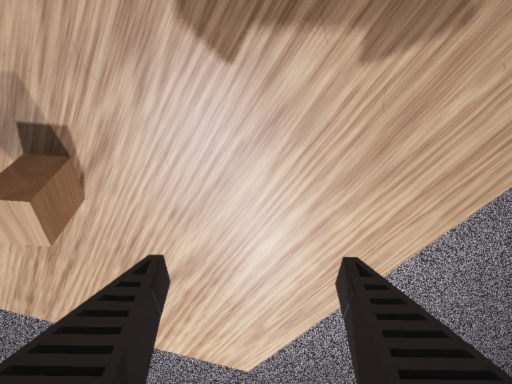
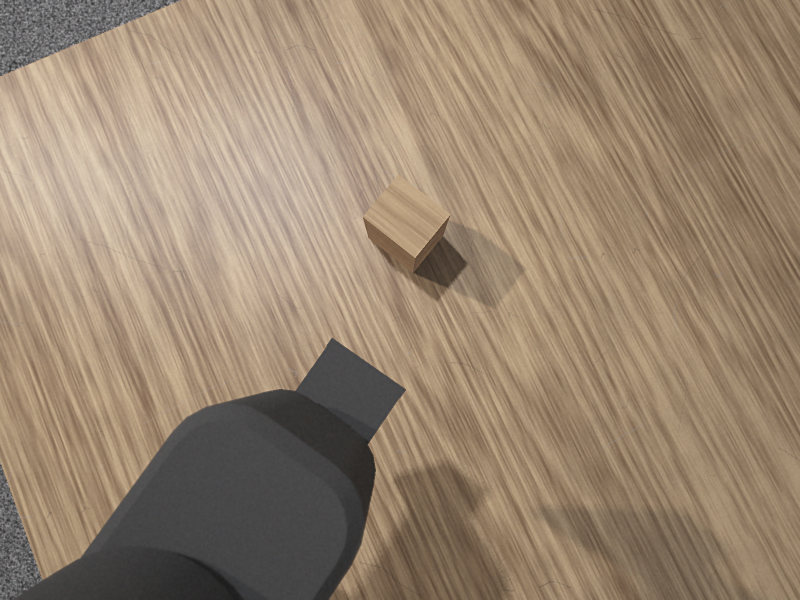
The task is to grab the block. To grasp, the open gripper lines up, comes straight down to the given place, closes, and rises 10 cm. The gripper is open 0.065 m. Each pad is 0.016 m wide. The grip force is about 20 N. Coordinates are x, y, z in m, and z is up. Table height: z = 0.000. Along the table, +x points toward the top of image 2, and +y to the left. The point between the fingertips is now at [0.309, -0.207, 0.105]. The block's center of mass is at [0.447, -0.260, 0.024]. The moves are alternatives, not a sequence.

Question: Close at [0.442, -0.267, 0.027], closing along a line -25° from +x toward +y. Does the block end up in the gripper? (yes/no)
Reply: yes

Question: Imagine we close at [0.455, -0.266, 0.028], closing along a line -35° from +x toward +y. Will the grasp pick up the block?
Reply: Yes.

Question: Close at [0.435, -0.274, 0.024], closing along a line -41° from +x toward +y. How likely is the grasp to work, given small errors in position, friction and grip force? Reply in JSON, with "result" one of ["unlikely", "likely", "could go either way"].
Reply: {"result": "likely"}

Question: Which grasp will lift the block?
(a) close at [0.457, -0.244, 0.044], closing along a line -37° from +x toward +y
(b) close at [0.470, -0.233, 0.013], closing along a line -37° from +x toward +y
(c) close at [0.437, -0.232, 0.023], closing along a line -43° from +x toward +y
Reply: (a)

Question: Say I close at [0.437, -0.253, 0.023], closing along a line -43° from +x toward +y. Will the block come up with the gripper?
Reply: Yes

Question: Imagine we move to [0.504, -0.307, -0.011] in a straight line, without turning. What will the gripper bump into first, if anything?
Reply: The block

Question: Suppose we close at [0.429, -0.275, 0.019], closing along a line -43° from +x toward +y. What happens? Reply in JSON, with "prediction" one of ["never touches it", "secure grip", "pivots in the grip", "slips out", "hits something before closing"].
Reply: {"prediction": "secure grip"}
